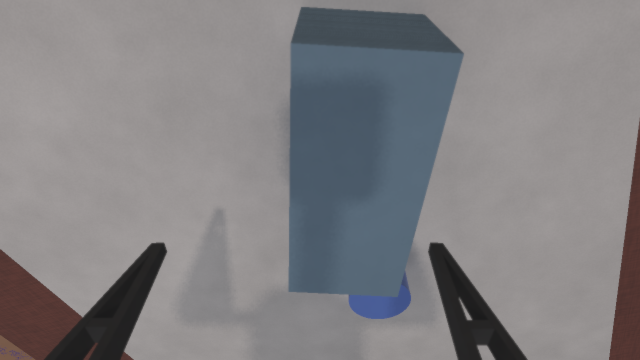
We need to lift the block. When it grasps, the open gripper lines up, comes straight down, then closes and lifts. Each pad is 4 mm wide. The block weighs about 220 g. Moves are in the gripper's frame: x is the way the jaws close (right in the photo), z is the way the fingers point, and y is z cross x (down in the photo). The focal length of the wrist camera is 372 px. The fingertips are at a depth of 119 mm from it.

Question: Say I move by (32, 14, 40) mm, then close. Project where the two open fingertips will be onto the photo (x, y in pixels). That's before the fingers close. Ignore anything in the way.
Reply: (280, 203) and (477, 202)

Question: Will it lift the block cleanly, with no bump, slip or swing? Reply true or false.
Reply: true

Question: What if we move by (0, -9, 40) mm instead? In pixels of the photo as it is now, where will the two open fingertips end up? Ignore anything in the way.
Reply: (195, 156) and (409, 155)

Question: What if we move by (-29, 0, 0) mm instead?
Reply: (77, 247) and (337, 247)

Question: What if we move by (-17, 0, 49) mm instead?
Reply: (166, 164) and (362, 163)
